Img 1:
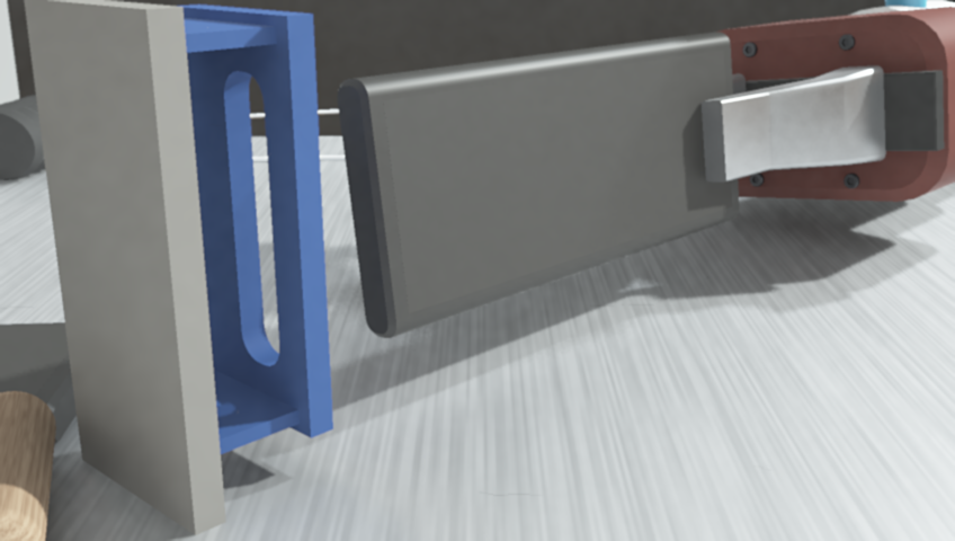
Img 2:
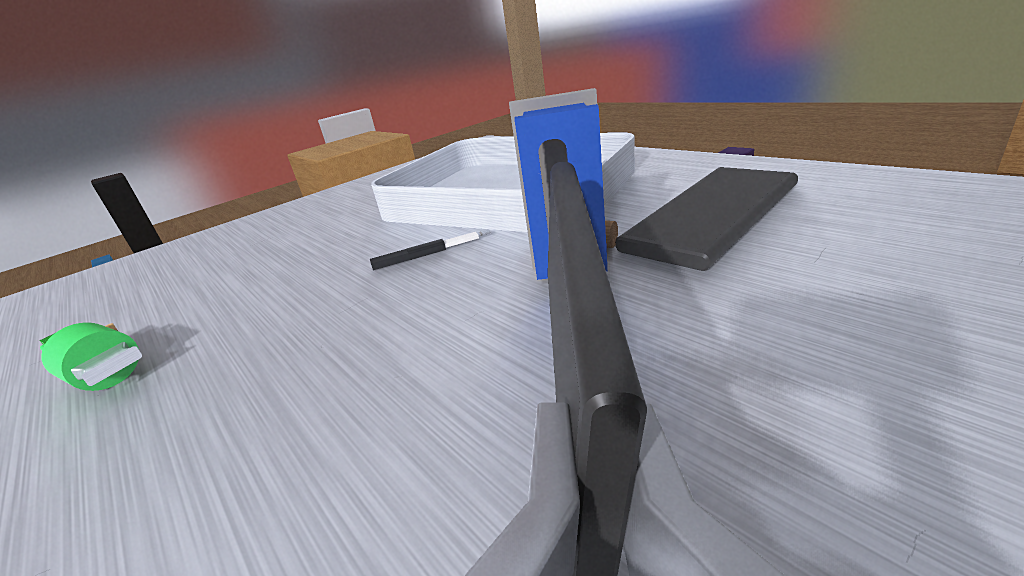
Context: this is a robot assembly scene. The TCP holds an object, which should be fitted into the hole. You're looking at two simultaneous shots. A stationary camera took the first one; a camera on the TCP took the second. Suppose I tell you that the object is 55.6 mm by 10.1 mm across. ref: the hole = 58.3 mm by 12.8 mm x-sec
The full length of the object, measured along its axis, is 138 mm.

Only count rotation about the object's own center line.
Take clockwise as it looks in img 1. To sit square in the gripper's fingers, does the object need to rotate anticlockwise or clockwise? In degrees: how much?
0°
